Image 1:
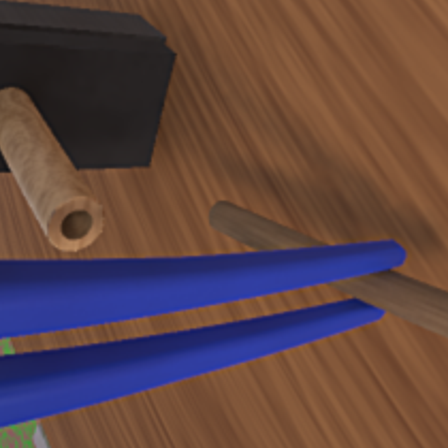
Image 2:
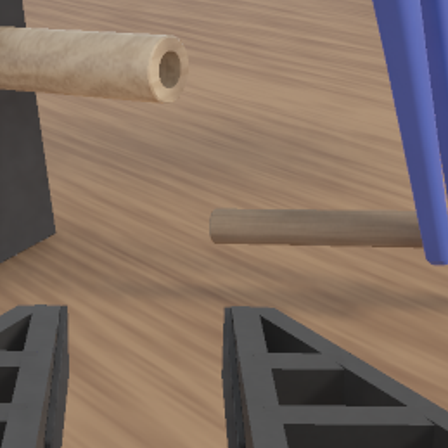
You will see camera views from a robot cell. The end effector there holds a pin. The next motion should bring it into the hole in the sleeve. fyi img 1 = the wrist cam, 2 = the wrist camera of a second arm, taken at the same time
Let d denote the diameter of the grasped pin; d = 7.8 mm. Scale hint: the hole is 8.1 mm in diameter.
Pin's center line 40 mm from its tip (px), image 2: [394, 228]

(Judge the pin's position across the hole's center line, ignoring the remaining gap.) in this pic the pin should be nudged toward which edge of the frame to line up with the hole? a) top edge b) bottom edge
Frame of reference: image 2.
a

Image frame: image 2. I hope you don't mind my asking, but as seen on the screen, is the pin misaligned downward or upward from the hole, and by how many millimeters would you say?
Downward, 33 mm

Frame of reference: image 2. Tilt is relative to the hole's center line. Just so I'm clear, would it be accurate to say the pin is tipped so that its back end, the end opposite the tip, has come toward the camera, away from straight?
No

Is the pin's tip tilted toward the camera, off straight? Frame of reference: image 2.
Yes.

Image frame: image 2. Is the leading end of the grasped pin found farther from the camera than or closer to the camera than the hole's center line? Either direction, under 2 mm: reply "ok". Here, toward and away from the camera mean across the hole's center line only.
Farther

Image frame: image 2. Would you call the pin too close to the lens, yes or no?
No
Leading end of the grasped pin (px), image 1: [220, 214]
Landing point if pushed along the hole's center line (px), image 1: [209, 203]
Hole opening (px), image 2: [170, 69]
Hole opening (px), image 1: [76, 225]
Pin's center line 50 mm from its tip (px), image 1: [365, 280]
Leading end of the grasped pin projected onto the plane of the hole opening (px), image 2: [194, 223]
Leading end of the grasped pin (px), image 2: [214, 226]
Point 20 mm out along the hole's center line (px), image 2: [248, 75]
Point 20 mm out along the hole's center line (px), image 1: [112, 279]

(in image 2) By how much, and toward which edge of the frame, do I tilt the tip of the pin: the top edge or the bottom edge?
6° toward the top edge
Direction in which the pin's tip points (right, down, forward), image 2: [-0.93, -0.01, 0.37]

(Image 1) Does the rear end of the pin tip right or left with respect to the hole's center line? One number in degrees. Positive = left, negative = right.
-11

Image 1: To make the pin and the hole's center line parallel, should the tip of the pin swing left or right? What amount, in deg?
Right, 11°
